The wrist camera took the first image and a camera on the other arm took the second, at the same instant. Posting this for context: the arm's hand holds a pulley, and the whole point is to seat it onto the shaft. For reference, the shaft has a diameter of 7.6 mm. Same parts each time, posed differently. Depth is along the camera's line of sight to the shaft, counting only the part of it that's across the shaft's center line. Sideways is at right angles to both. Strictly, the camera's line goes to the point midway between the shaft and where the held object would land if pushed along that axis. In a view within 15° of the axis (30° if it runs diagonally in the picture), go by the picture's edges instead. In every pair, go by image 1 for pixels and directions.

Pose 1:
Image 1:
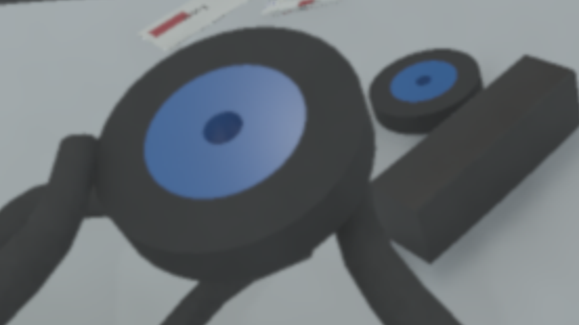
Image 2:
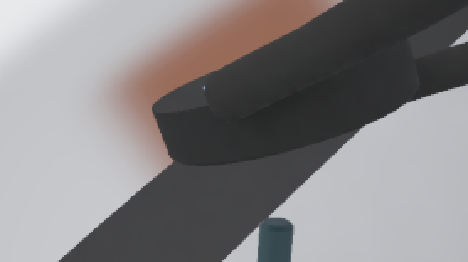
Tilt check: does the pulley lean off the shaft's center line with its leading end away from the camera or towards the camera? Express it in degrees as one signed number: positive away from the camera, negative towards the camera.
-21
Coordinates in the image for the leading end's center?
[241, 163]
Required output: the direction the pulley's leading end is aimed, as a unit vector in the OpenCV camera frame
[0.36, 0.60, 0.72]
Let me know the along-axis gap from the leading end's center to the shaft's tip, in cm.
2.38 cm

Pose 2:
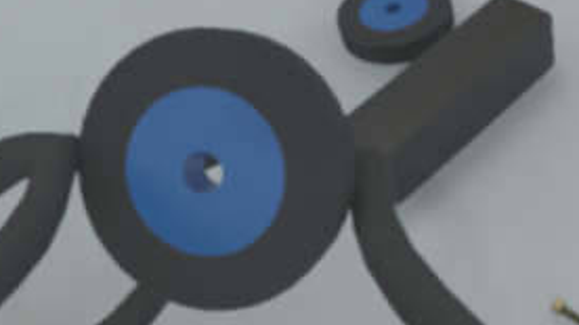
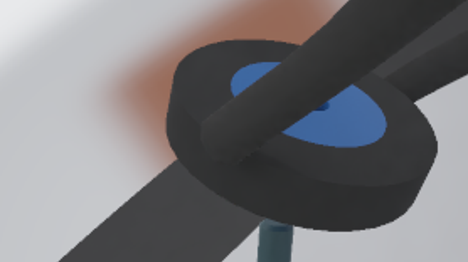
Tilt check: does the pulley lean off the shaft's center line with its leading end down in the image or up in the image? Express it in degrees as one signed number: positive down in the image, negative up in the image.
-16
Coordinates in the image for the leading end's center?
[222, 164]
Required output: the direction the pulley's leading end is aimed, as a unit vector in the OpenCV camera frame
[0.39, -0.13, 0.91]
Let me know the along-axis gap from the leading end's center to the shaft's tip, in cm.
1.78 cm

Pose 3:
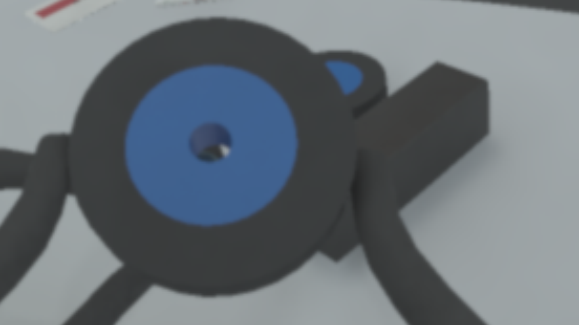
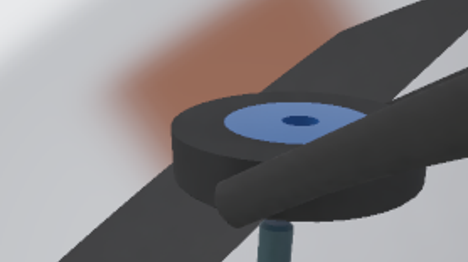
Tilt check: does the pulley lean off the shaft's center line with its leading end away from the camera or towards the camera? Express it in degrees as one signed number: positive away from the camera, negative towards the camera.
-2
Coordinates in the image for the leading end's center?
[215, 163]
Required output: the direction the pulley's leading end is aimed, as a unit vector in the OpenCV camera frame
[0.12, 0.36, 0.93]
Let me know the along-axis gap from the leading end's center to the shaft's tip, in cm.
1.16 cm

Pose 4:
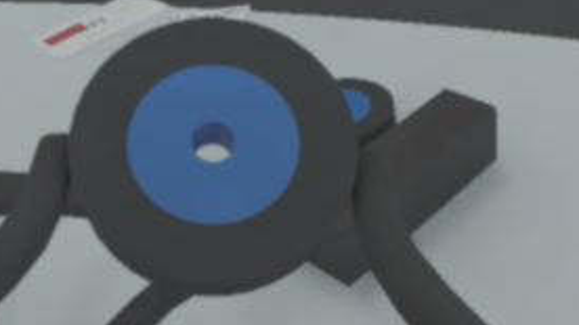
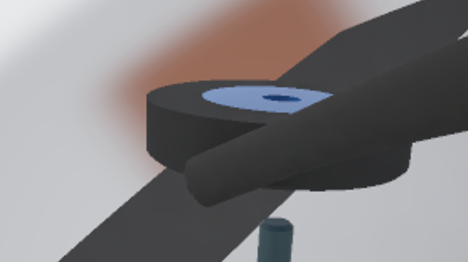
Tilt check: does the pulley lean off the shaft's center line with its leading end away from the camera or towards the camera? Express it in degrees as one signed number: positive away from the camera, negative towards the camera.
0
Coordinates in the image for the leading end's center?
[212, 163]
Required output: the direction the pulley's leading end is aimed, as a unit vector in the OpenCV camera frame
[0.02, 0.37, 0.93]
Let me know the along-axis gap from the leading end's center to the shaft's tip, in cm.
1.65 cm
